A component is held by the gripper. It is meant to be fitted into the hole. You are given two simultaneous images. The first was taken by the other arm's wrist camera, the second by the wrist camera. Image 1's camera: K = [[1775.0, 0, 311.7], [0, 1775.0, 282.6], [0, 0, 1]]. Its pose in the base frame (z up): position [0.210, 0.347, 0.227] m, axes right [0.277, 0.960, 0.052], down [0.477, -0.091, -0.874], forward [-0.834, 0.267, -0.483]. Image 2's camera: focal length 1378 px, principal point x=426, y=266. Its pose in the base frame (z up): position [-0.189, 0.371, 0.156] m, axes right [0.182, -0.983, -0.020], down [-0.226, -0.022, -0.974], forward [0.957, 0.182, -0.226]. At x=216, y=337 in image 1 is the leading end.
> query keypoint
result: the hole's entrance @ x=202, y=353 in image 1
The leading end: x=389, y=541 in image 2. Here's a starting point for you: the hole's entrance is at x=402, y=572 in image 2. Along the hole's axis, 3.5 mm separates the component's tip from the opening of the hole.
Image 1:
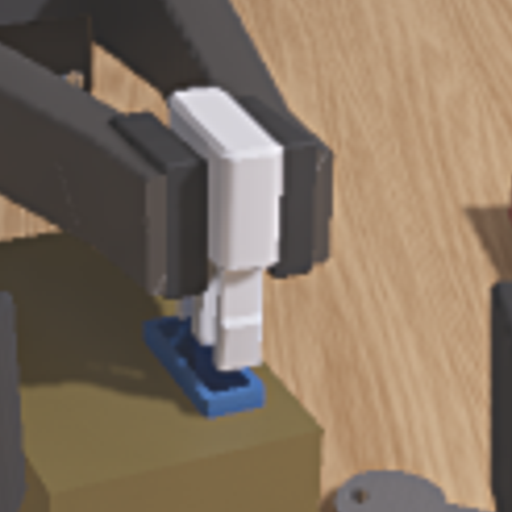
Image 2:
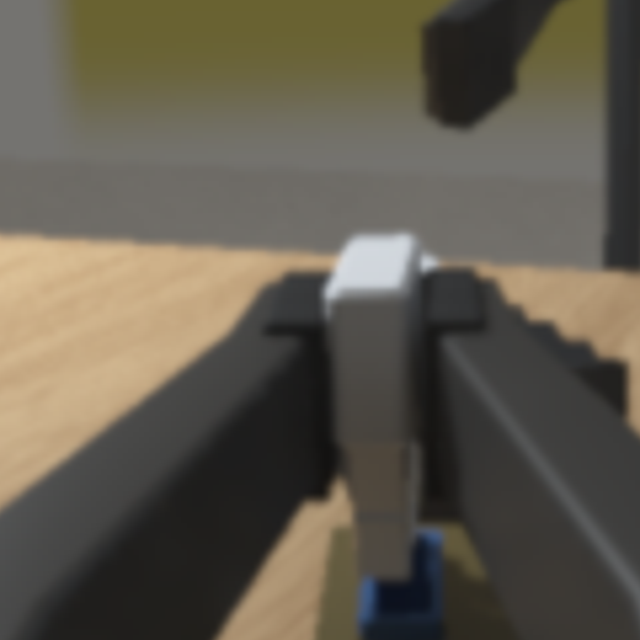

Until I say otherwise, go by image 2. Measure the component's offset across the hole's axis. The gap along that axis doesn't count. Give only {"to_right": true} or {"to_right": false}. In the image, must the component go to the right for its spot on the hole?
{"to_right": true}
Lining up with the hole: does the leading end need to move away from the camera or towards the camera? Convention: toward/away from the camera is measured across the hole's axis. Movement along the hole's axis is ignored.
towards
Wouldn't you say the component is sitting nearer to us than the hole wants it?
No
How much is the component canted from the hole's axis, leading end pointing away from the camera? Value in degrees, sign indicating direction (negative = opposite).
2
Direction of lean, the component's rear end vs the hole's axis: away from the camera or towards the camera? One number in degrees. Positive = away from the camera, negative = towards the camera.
-2
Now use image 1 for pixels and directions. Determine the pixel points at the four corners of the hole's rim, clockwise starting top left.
x=154, y=323, x=194, y=315, x=253, y=384, x=211, y=394
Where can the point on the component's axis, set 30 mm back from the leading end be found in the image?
x=222, y=165
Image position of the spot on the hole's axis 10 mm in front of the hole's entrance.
x=204, y=299
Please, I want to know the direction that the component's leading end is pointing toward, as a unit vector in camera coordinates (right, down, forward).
[-0.05, 0.89, 0.45]
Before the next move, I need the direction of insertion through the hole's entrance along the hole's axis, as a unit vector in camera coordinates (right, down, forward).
[-0.05, 0.87, 0.48]
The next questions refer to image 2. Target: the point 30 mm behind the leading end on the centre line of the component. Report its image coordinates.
x=378, y=320
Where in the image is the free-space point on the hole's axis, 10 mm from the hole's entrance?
x=400, y=499
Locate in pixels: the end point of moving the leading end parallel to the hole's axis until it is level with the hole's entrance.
x=390, y=566
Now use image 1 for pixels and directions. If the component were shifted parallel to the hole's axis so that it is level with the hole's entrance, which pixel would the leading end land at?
x=216, y=356
